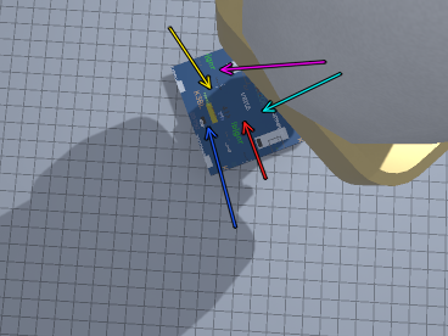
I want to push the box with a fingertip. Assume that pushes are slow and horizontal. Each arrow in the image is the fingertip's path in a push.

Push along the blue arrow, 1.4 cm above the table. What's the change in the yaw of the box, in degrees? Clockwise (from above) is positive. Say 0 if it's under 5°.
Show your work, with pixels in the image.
The push goes from [235, 226] to [208, 128].
In the image, it goes mostly up.
The center of mass is at [238, 105].
The push's line passes left of the center of mass.
Pushing up, left of the center of mass, turns it clockwise.
Answer: 24
